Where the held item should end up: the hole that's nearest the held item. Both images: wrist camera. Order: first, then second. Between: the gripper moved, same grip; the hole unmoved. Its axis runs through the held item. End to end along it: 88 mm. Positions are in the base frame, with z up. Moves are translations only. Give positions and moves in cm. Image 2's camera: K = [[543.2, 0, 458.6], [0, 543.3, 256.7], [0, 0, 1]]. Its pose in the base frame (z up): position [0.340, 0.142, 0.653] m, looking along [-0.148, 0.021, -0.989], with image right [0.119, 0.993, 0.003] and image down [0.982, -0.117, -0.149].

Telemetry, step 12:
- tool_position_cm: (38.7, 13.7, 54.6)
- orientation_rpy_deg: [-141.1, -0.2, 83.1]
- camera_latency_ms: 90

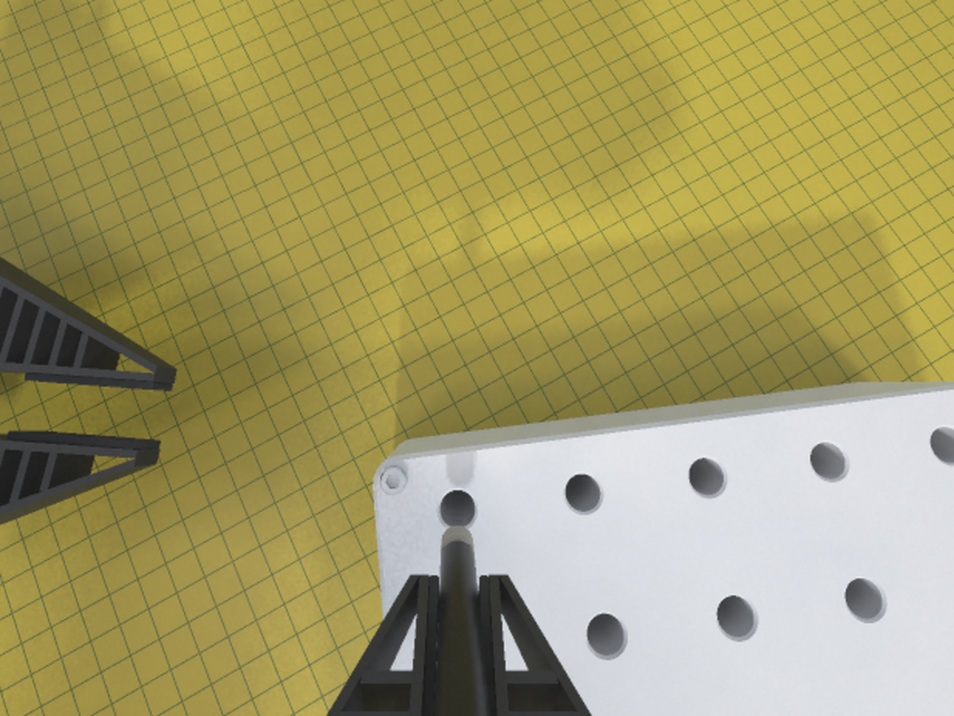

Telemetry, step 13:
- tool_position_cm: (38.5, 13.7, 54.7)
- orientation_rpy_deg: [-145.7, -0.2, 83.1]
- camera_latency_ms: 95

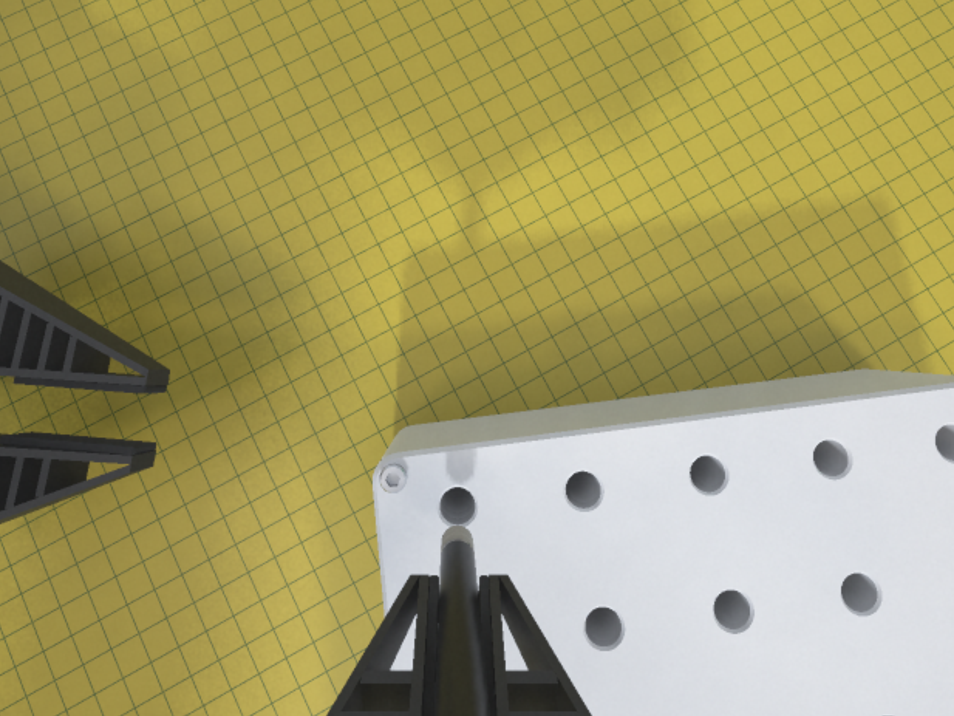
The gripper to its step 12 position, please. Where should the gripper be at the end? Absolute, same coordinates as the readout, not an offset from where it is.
(38.7, 13.7, 54.6)

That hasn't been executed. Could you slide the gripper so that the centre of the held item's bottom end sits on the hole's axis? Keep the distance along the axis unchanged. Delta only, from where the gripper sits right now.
(-0.4, 0.1, 0.0)
